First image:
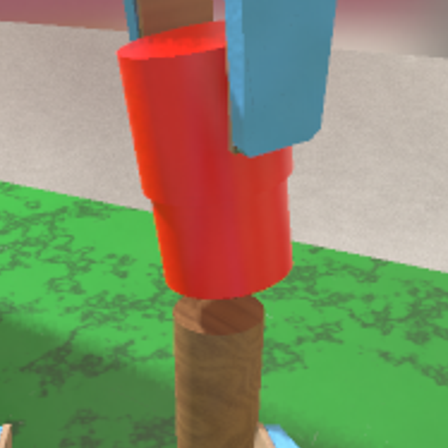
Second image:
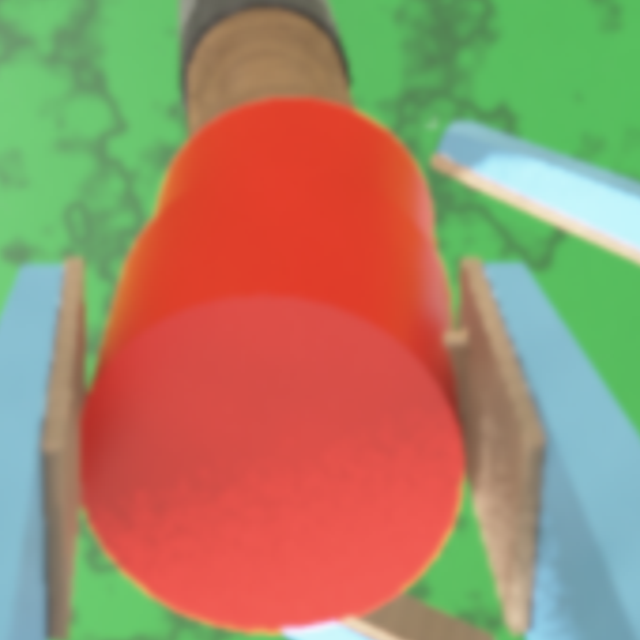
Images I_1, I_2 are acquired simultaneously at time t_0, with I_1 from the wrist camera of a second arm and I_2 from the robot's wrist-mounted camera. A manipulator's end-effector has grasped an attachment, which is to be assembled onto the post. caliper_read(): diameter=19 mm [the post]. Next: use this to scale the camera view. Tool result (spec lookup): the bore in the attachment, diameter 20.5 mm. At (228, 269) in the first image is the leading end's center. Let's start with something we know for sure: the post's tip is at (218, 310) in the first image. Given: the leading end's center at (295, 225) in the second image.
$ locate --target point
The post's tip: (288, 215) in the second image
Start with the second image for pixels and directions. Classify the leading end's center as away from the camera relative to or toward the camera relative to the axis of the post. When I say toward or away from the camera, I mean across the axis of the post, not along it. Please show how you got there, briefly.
The second image: leading end at (295, 225), post at (288, 215)
The first image: leading end at (228, 269), post at (218, 310)
Let g be the gap along the axis, d the offset away from the second image's camera, and s the offset to the right in the second image
s ≈ 0.5 mm
In the second image it looks 1.0 mm out along the axis: 0.33 g + 0.95 d = 1.0
In the first image it looks 8.1 mm out along the axis: 0.86 g - 0.34 d - 0.38 s = 8.1
Solving: g = 8.8 mm, d = -2.0 mm
=> toward
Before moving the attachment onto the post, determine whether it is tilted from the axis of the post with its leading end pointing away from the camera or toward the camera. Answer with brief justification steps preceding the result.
Leading end at (295, 225)
30 mm back along its center line: (277, 382)
If it were straight, that would be at (317, 350)
The difference has a component of 26.4 px away from the camera
At about 11.73 px/mm, that's 26.4 / 11.73 = 2.3 mm
Its rear end leans asin(2.3 / 30) = 4° that way, so its leading end points toward the camera
=> toward
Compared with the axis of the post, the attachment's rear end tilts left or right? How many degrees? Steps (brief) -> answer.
Leading end at (295, 225)
30 mm back along its center line: (277, 382)
If it were straight, that would be at (317, 350)
The difference has a component of 45.1 px left
At about 12.75 px/mm, that's 45.1 / 12.75 = 3.5 mm
Its rear end leans asin(3.5 / 30) = 7° that way, so its leading end points right
=> left, 7°
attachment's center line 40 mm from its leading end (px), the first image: (201, 56)
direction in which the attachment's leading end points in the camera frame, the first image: [0.17, 0.81, 0.56]
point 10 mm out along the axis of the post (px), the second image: (294, 249)
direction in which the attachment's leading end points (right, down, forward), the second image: [0.02, -0.40, 0.92]
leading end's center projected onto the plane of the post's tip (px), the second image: (289, 195)
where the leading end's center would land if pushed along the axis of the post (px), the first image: (227, 308)
